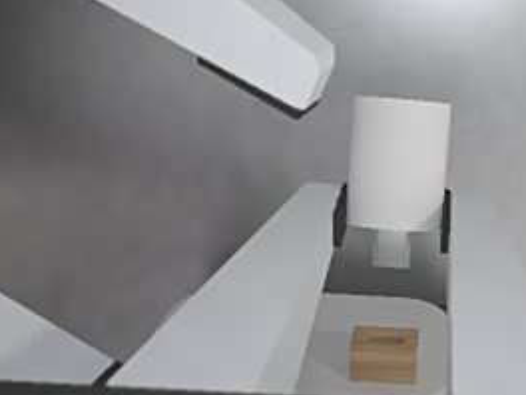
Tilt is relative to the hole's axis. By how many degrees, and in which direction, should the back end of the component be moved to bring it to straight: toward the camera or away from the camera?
18°, toward the camera

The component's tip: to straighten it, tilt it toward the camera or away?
Away, by 18°.

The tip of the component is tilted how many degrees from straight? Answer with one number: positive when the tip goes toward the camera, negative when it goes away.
+18°

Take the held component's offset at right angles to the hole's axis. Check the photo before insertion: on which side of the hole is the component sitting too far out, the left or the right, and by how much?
The right, 0.7 mm

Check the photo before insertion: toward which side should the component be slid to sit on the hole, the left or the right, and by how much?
The left, 0.7 mm

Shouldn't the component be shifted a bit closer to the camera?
Yes

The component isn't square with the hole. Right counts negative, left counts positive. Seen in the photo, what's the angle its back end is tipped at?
-2°

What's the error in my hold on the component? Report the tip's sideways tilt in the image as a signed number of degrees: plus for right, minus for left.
-2°

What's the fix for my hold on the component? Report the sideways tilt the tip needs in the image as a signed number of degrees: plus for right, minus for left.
2°
